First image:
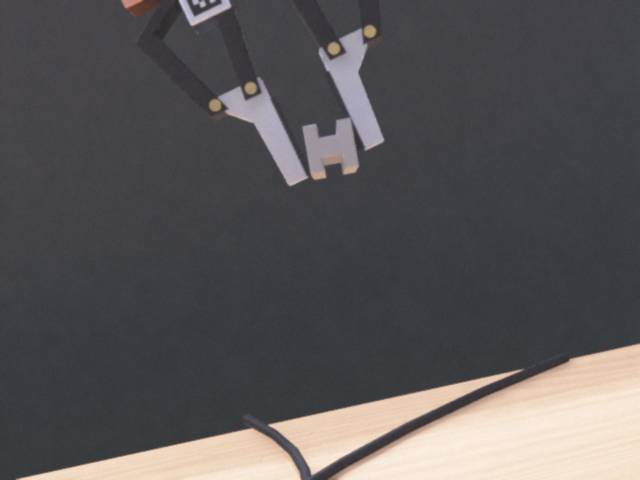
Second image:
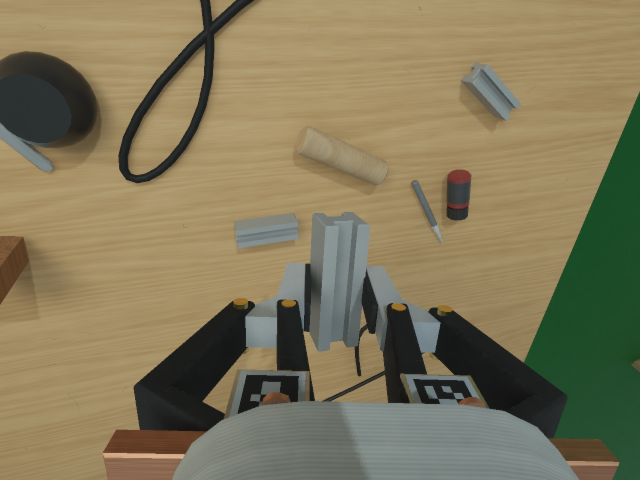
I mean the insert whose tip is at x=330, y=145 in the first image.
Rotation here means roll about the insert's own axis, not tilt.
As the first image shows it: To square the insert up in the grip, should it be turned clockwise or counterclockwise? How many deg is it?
15° counterclockwise
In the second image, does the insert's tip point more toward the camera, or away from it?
Away
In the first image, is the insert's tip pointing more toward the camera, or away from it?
Toward
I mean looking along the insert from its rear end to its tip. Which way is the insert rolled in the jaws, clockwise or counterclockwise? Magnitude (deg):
15° counterclockwise
